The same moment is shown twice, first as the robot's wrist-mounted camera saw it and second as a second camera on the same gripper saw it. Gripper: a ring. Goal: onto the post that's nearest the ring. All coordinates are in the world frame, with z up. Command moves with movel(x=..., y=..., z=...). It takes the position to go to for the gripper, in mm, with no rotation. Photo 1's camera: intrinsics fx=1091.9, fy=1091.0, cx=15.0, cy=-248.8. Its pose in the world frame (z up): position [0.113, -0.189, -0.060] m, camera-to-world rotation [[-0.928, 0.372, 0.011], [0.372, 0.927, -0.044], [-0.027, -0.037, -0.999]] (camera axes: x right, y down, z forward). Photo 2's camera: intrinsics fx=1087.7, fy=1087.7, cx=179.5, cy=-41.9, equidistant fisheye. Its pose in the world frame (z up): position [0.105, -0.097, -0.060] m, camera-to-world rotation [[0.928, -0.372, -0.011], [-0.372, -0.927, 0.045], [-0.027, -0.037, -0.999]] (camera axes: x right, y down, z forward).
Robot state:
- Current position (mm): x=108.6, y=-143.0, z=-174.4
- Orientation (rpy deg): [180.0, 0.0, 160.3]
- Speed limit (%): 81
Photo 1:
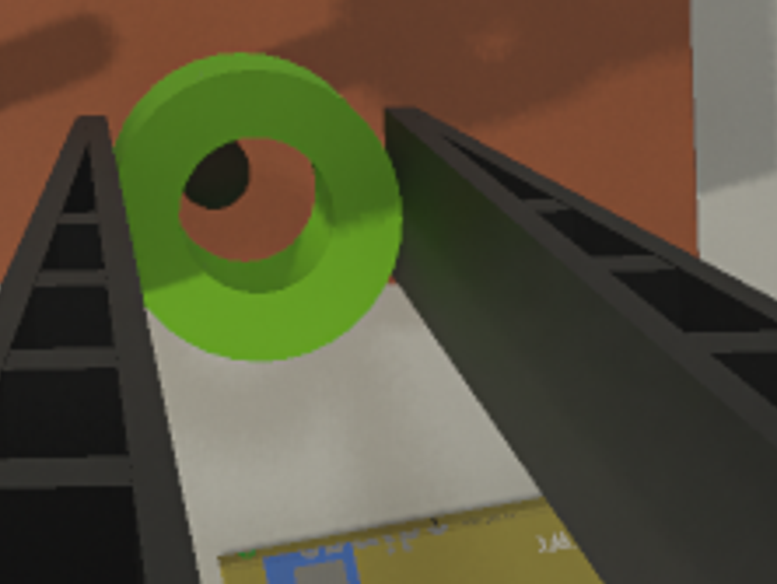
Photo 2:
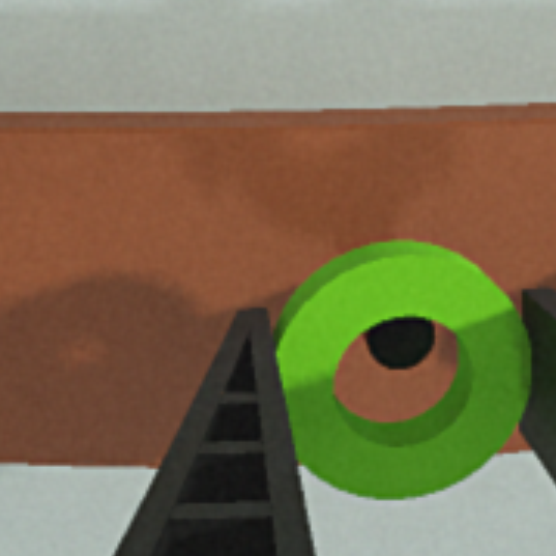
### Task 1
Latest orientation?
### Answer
[180.0, 0.0, 160.3]

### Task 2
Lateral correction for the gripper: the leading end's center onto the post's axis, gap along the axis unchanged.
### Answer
movel(x=110.8, y=-143.2, z=-174.4)
